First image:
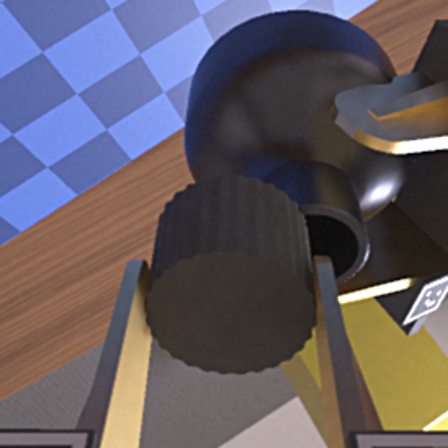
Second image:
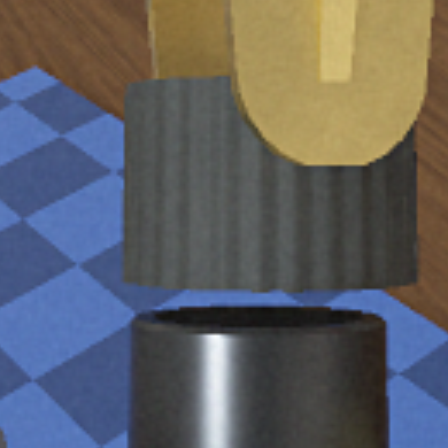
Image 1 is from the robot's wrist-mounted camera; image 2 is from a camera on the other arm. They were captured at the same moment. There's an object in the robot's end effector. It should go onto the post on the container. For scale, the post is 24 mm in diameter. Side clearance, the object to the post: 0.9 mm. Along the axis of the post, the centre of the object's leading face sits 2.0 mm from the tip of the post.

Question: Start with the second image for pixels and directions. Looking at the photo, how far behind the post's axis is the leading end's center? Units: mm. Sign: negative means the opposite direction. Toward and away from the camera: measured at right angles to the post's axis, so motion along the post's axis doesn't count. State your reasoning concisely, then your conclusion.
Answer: The second image: leading end at (269, 280), post at (257, 316)
The first image: leading end at (231, 234), post at (312, 249)
Let g be the gap along the axis, d the offset away from the second image's camera, and s the offset to the right in the second image
s ≈ 1.2 mm
In the second image it looks 3.7 mm out along the axis: 1.0 g + 0.09 d = 3.7
In the first image it looks -16.4 mm across the axis (right is positive): -0.92 d + 0.38 s = -16.4
Solving: g = 2.1 mm, d = 18.3 mm
So: 18.3
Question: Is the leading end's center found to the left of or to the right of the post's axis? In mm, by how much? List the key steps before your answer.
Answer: Leading end at (269, 280), post at (257, 316)
Gap along the axis ≈ 2.0 mm
Pushed straight on, it lands at (269, 299)
Its miss has a component of 11.9 px to the right
Scale that way ≈ 10.02 px/mm
Offset = 11.9 / 10.02 = 1.2 mm
So: Right, 1.2 mm
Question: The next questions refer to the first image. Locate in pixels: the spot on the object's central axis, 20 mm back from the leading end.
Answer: (230, 313)
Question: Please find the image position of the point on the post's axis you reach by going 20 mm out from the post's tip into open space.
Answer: (323, 328)
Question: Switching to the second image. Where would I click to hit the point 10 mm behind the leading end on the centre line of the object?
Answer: (269, 184)
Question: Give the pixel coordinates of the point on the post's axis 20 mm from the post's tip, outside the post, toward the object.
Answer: (258, 100)
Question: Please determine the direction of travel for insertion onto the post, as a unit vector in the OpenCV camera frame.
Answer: [0.00, 0.98, -0.19]
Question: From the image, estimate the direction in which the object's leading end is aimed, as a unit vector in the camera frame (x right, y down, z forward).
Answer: [0.00, 0.98, -0.19]
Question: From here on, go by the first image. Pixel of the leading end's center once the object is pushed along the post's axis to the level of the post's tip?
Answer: (231, 228)
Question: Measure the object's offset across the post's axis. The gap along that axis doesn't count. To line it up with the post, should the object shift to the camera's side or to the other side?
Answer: the other side
